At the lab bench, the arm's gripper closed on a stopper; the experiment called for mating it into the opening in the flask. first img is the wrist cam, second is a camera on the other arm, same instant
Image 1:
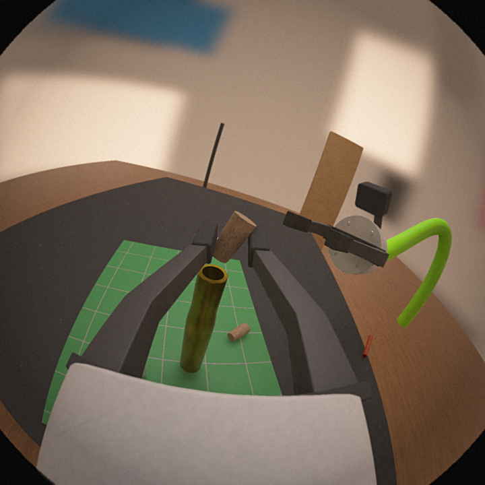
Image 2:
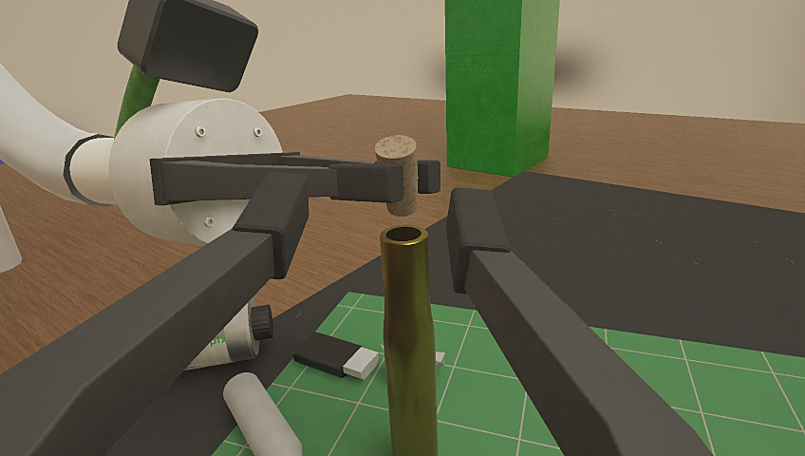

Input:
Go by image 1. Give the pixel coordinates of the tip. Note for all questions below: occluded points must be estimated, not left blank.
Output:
[219, 256]
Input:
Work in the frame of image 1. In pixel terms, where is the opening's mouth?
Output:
[213, 272]
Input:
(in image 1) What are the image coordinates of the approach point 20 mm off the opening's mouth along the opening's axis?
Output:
[220, 247]
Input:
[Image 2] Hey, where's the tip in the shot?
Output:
[402, 206]
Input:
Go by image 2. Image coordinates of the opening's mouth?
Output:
[403, 233]
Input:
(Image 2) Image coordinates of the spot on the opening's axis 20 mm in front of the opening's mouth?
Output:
[401, 189]
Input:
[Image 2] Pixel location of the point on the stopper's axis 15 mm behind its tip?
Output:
[399, 177]
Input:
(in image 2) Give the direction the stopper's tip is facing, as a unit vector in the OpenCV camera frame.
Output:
[0.09, 0.73, 0.67]
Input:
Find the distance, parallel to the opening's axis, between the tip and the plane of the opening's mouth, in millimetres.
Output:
12.8 mm
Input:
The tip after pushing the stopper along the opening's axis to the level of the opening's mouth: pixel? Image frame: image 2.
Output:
[403, 234]
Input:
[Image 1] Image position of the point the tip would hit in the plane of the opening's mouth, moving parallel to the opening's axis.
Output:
[214, 272]
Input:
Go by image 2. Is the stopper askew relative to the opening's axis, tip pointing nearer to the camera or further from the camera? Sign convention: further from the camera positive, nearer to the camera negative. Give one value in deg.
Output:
19
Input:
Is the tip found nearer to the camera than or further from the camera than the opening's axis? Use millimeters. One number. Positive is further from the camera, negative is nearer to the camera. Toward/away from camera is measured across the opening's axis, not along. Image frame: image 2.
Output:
-1.1
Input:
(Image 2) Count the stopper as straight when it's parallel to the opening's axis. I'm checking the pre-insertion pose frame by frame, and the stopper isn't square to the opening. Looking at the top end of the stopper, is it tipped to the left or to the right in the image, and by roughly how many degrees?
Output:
To the left, about 3°
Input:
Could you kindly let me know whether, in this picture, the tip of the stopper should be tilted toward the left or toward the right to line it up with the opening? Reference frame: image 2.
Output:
The tip should be tilted toward the left.
